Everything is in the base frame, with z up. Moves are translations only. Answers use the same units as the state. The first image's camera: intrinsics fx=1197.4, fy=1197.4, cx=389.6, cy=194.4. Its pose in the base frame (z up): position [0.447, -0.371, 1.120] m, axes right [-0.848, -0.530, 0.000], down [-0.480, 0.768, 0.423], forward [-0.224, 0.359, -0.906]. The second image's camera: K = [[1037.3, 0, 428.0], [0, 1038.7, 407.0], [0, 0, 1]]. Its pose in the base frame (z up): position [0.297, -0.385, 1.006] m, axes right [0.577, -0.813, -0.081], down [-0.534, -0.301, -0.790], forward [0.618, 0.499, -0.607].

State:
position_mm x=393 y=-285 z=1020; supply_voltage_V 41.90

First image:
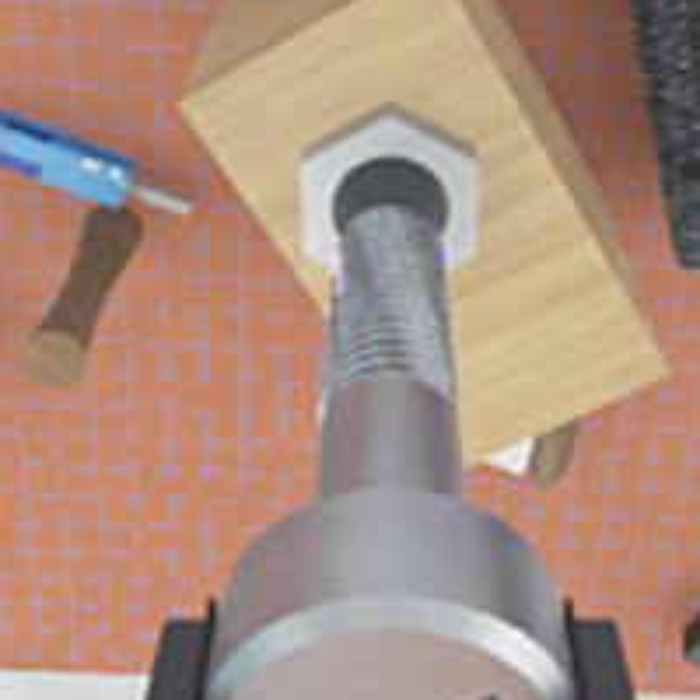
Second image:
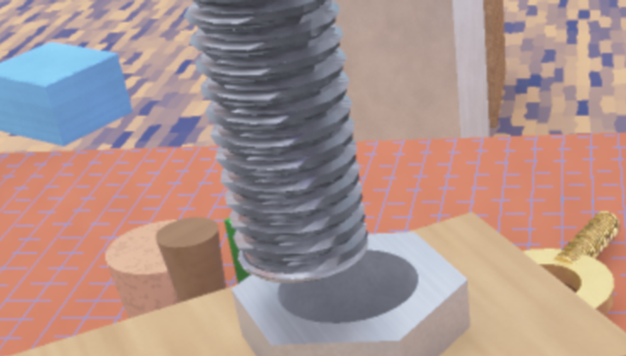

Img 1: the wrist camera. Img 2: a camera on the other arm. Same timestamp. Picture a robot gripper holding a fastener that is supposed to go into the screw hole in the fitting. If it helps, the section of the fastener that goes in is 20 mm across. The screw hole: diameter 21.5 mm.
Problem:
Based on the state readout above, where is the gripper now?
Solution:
x=393 y=-285 z=1020
